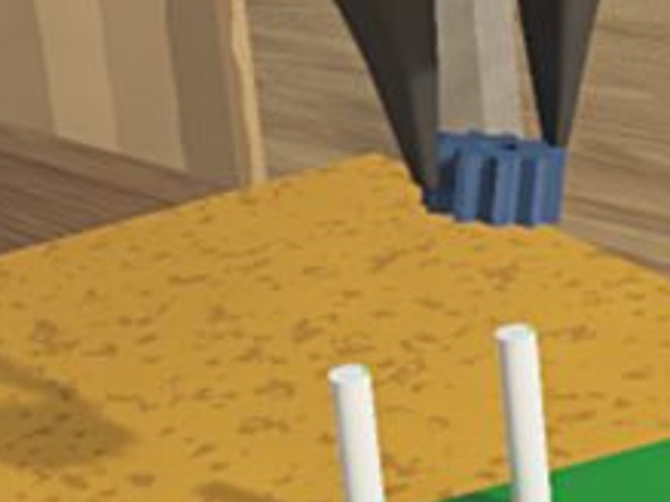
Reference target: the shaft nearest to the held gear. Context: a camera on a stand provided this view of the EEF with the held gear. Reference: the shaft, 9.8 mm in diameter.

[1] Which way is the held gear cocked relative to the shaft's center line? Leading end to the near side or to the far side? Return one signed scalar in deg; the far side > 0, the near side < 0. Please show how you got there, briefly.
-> If it were straight, the held gear would be seen about 70° from end-on
It's seen about 77° from end-on
Its back end leans 77 - 70 = 7° to the far side, so its leading end points to the near side
Answer: -7

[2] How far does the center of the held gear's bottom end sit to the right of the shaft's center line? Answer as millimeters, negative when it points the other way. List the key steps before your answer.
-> Leading end at x=490, y=211, shaft at x=515, y=332
Gap along the axis ≈ 33.4 mm
Pushed straight on, it lands at x=501, y=335
Its miss has a component of 13.8 px left
Scale that way ≈ 3.97 px/mm
Offset = 13.8 / 3.97 = 3.5 mm
Answer: -3.5
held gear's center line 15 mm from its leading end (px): x=496, y=152
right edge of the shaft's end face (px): x=534, y=330
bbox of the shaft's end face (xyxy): [496, 324, 534, 340]
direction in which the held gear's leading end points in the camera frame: [-0.09, 0.98, 0.18]
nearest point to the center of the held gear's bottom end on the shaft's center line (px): x=504, y=208
